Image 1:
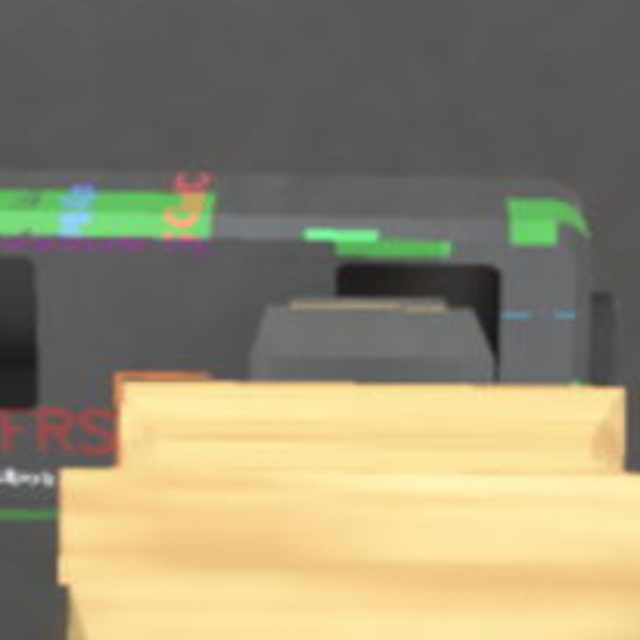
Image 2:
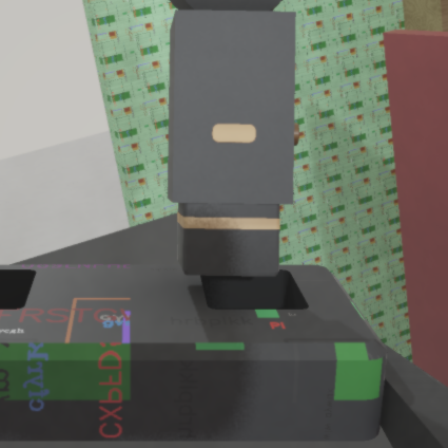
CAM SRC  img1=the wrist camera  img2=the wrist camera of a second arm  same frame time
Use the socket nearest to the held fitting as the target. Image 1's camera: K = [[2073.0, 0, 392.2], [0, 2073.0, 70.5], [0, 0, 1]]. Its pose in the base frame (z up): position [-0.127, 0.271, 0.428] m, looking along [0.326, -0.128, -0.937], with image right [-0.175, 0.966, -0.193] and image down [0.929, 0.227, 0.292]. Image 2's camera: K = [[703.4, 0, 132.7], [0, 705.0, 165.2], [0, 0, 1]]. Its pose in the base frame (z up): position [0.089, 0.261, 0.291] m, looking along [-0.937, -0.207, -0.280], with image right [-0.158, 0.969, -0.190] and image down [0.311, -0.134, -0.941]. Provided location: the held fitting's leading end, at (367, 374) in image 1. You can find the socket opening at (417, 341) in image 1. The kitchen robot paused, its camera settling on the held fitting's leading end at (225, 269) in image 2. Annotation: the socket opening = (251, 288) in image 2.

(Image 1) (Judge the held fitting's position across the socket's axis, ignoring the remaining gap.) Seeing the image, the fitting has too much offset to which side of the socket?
The left

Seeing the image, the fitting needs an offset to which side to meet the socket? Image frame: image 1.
The right

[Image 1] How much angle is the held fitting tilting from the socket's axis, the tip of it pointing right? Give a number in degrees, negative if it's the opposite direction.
-1

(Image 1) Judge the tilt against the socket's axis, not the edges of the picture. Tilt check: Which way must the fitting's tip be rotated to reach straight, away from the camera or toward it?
The tip must be rotated 14° toward the camera.

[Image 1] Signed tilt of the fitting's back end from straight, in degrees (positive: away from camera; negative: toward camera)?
-14°

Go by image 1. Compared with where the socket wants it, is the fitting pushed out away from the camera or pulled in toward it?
Pushed out

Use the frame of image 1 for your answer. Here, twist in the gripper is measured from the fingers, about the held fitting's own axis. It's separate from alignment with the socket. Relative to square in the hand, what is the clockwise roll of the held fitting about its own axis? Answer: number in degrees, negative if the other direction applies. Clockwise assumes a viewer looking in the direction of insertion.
0
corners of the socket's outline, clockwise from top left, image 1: (335, 262), (502, 264), (497, 419), (333, 416)
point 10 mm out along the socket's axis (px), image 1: (418, 379)
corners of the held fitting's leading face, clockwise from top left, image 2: (179, 262), (260, 264), (277, 276), (185, 275)
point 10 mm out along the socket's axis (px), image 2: (253, 236)
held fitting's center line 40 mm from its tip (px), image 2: (228, 45)
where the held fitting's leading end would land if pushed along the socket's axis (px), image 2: (224, 292)
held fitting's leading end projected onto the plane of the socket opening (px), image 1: (368, 357)
